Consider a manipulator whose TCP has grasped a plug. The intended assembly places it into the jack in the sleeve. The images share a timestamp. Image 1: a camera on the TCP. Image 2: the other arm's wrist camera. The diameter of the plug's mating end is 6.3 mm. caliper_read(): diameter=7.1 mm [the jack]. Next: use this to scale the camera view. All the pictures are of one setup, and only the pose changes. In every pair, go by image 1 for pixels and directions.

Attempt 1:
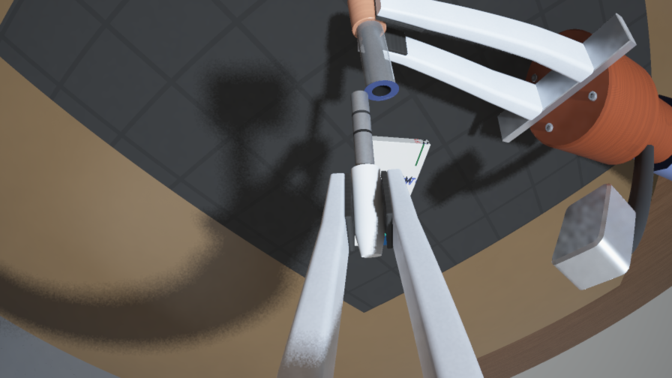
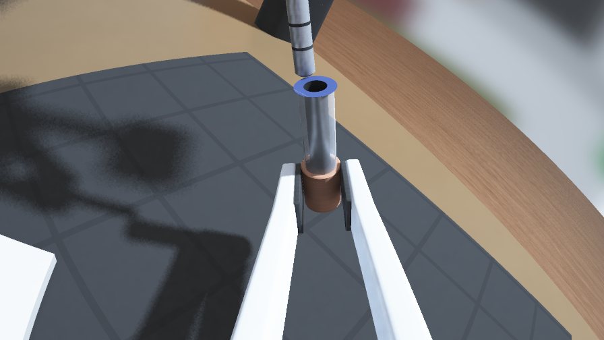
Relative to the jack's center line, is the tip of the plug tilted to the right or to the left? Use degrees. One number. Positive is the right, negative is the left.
3
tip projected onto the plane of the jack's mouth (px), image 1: (358, 92)
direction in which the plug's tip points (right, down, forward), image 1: [-0.04, -0.94, 0.34]

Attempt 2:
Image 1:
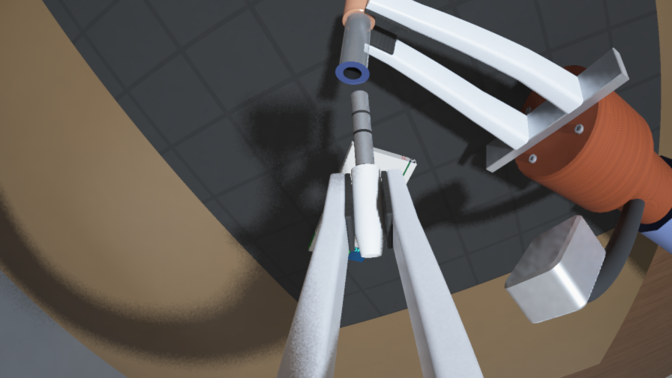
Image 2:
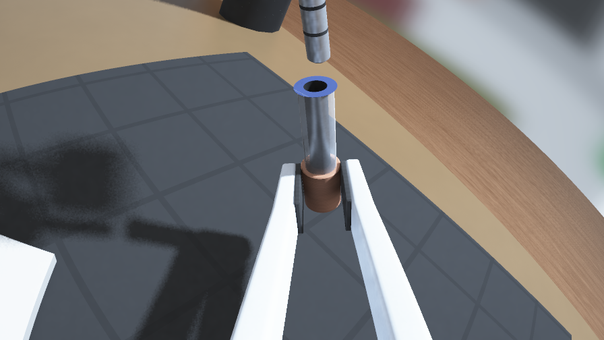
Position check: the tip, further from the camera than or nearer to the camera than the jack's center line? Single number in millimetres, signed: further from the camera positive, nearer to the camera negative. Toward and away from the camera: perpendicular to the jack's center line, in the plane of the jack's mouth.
-1
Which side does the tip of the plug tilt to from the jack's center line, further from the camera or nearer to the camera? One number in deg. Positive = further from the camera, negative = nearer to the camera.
-6
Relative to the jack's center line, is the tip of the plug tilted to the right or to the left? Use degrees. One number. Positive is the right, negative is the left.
-9
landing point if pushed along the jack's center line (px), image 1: (361, 73)
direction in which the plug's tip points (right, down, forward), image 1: [-0.04, -0.94, 0.34]

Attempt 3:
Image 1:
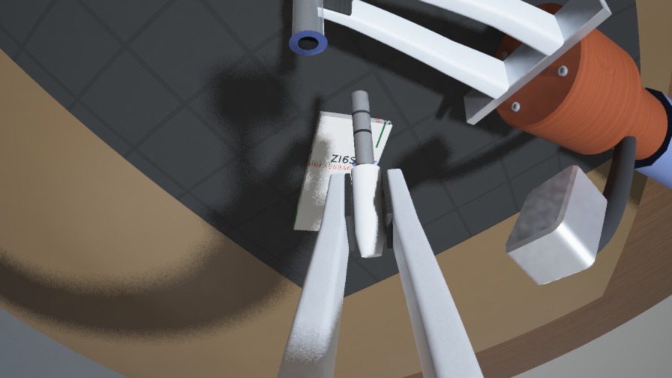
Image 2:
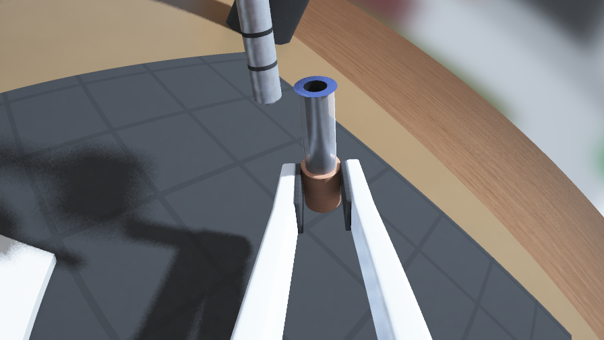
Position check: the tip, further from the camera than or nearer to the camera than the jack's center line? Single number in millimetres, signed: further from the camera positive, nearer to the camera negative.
18
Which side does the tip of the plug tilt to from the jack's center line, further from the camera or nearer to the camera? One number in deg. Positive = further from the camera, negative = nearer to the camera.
0
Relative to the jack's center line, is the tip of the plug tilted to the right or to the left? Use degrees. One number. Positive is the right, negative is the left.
0
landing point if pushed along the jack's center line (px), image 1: (357, 72)
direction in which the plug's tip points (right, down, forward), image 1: [-0.04, -0.94, 0.34]

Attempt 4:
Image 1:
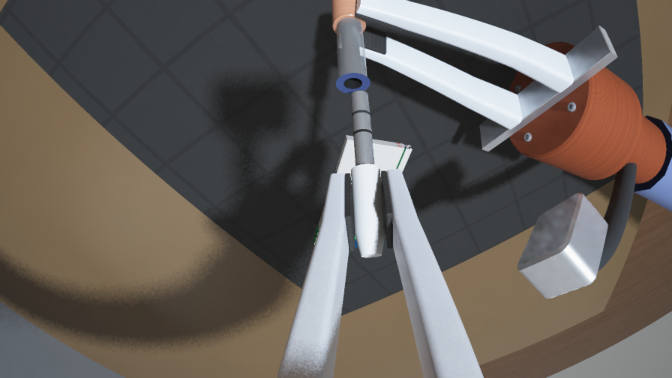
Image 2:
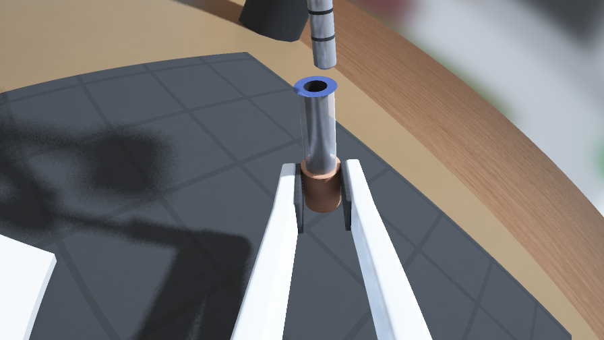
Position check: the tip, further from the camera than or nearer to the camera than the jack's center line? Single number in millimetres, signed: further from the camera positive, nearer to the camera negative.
-3
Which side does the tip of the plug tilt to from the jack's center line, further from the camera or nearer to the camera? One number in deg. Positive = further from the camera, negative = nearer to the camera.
-2
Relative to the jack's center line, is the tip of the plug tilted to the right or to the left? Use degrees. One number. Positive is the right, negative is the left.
-1
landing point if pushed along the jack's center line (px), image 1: (358, 78)
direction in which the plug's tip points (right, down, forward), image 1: [-0.04, -0.94, 0.34]

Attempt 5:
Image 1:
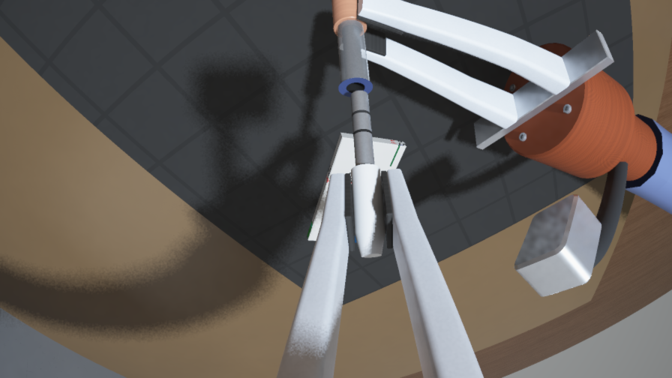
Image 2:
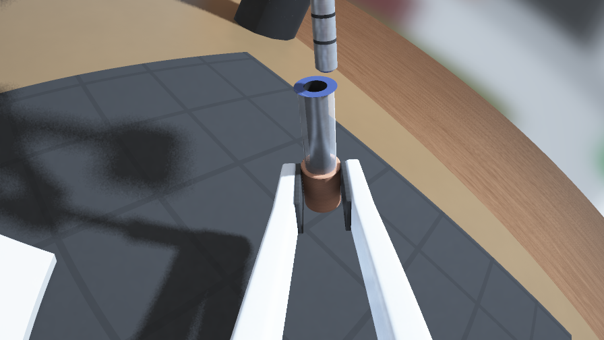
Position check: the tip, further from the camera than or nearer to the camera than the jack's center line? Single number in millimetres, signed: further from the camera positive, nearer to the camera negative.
-3
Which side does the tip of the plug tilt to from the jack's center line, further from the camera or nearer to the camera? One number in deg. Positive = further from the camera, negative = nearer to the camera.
0
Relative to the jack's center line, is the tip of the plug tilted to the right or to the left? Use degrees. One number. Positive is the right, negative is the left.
0
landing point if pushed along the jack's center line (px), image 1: (358, 82)
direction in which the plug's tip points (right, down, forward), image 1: [-0.04, -0.94, 0.34]

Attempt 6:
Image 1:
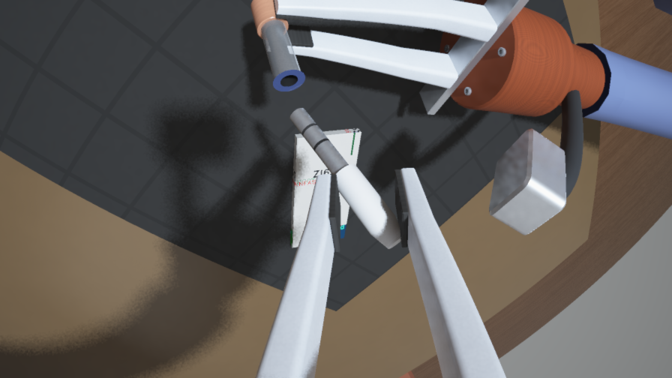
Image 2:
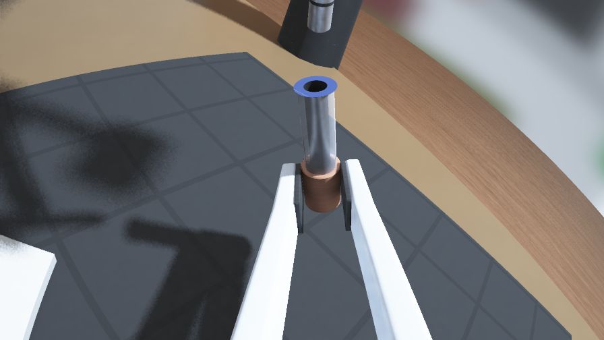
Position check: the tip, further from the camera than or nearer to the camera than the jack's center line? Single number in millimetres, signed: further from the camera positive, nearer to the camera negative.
-3
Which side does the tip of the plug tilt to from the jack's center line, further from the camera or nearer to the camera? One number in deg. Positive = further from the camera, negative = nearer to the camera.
1
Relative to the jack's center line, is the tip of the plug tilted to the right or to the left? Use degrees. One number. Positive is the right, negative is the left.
-17
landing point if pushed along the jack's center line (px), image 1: (285, 77)
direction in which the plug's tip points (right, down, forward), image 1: [-0.56, -0.75, 0.35]
